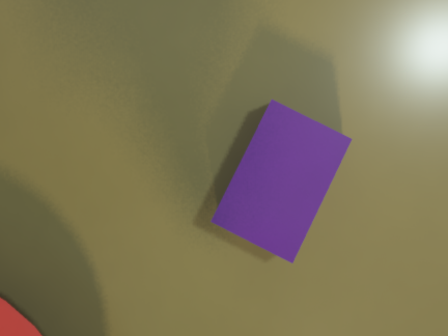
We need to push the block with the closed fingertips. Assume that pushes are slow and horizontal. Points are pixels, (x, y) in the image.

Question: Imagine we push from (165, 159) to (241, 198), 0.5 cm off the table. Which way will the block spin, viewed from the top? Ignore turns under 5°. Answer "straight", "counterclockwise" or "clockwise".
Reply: counterclockwise

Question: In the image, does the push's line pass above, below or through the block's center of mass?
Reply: Below it

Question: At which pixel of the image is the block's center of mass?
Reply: (281, 176)

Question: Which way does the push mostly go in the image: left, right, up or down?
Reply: right
